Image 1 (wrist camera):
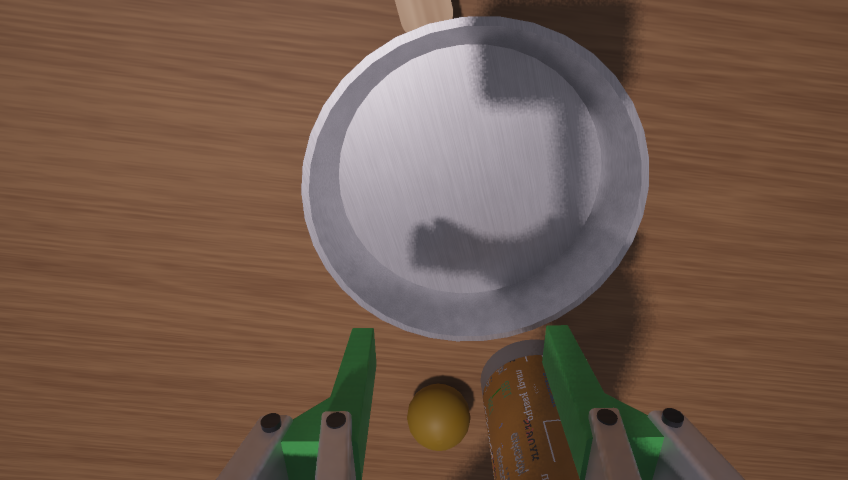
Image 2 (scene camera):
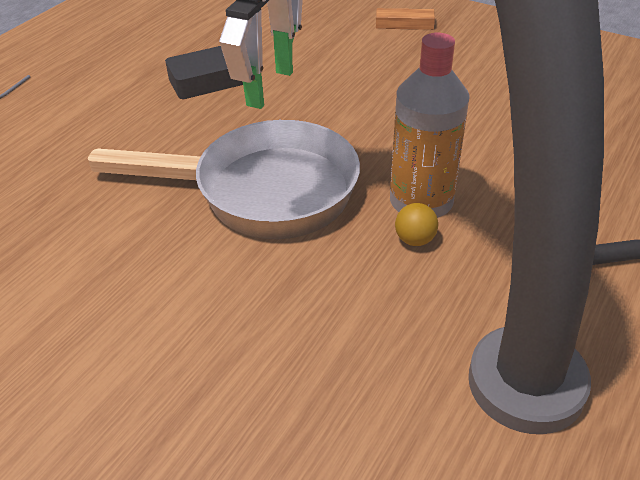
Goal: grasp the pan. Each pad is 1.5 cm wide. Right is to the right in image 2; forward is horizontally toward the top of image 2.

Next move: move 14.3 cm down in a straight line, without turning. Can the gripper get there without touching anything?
No
